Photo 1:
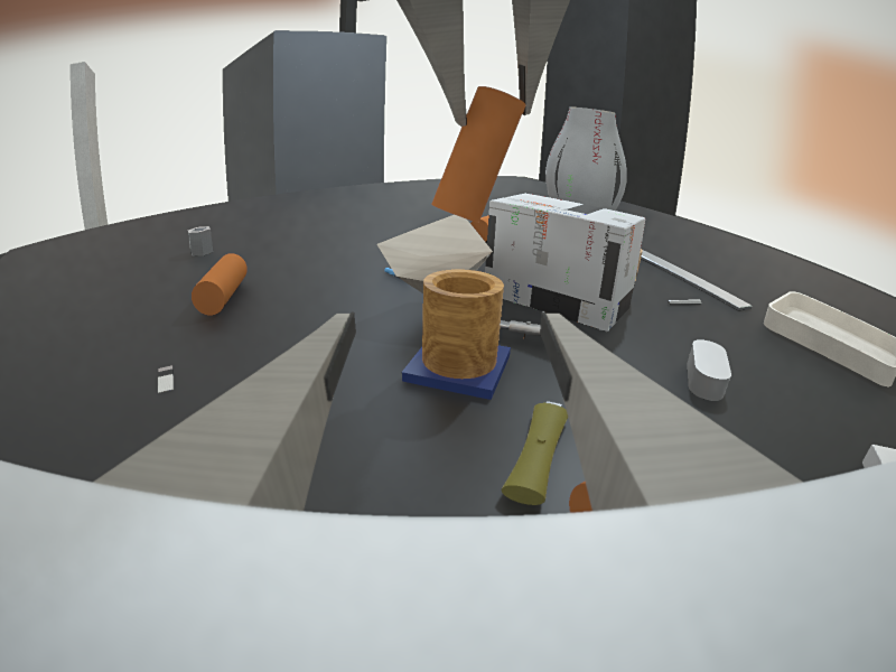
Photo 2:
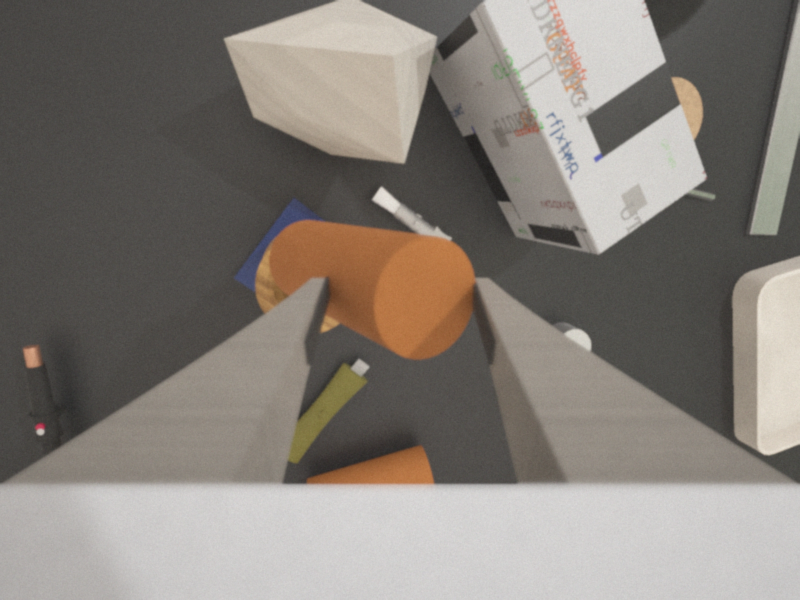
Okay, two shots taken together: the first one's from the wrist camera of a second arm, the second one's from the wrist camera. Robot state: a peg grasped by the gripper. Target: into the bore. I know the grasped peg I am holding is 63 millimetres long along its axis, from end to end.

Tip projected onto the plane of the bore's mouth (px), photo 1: (452, 272)
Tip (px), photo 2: (308, 260)

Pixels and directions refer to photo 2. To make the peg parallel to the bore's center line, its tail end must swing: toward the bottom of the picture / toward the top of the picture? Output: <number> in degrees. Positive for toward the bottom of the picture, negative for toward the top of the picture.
0

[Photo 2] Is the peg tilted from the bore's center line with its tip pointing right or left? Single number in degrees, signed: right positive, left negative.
-20

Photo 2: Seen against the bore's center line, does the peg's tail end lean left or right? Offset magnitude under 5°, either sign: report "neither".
Right
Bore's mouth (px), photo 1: (463, 282)
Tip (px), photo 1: (455, 213)
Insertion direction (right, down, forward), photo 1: [-0.04, 0.89, 0.45]
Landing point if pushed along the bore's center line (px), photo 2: (306, 248)
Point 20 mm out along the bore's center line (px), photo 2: (309, 298)
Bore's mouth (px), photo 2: (308, 286)
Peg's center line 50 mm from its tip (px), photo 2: (394, 288)

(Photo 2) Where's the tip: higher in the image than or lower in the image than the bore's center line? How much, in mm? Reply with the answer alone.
Higher, 14.6 mm

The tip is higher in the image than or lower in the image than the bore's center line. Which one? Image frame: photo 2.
Higher
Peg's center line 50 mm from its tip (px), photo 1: (492, 119)
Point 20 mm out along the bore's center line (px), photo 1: (465, 242)

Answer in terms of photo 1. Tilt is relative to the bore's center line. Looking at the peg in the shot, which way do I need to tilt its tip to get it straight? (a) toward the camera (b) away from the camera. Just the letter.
b

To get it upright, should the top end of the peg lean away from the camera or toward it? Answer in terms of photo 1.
toward
